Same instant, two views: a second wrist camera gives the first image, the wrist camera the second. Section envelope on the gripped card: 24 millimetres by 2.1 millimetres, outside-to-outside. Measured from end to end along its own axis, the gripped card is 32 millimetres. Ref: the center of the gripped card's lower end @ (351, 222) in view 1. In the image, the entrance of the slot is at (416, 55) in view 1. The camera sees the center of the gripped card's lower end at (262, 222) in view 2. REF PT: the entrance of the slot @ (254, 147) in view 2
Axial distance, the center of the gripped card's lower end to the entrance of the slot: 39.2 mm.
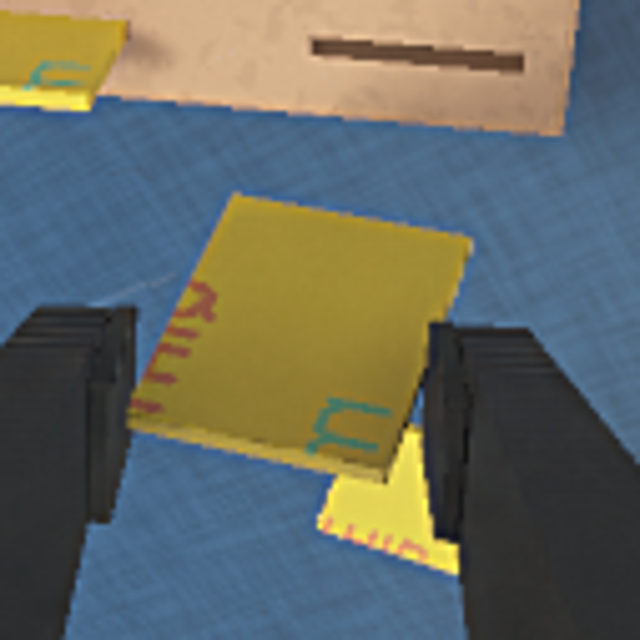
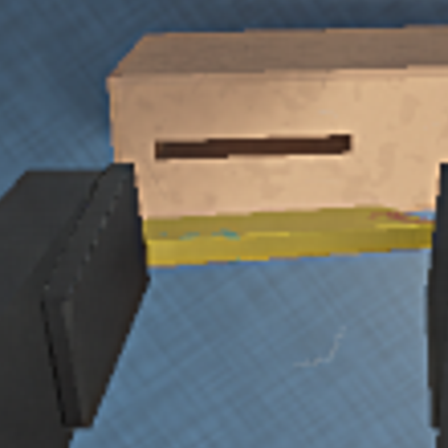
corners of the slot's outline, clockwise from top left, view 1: (310, 36), (525, 54), (523, 73), (310, 55)
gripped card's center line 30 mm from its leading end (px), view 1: (259, 433)
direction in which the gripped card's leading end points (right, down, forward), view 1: [0.34, -0.68, 0.65]
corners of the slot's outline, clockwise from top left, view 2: (154, 141), (352, 134), (352, 153), (155, 160)
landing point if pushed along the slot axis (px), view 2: (275, 146)
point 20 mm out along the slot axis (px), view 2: (246, 182)
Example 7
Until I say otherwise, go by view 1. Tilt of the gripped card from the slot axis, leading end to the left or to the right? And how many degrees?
right, 6°
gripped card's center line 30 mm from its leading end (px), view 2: (295, 243)
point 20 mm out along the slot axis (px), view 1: (398, 135)
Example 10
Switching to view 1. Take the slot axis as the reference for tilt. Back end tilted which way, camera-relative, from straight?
Away from the camera.
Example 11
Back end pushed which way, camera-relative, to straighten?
Toward the camera.
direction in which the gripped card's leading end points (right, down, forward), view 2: [-0.26, -0.05, 0.97]
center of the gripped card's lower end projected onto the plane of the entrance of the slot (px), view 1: (393, 53)
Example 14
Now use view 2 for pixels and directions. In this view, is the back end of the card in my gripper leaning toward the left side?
No
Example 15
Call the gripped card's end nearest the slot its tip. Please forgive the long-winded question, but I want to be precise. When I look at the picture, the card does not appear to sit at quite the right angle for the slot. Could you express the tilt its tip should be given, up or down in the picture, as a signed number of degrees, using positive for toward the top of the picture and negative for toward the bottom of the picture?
+10°
